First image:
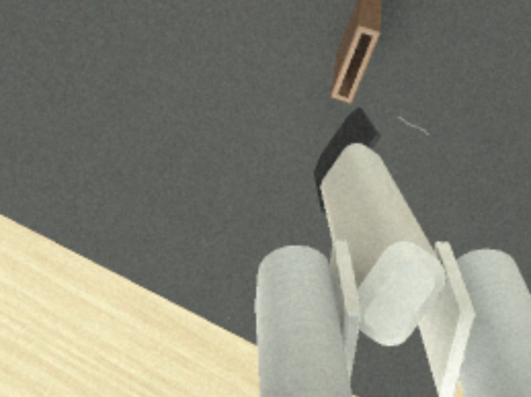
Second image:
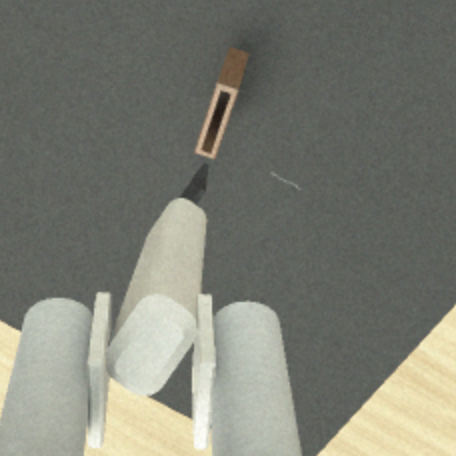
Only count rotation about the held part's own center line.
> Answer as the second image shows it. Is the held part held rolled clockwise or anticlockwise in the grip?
clockwise

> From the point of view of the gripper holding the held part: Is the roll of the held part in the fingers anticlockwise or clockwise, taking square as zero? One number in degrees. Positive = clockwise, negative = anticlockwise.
32

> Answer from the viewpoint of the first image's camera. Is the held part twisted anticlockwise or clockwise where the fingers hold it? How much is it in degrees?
clockwise, 32 degrees
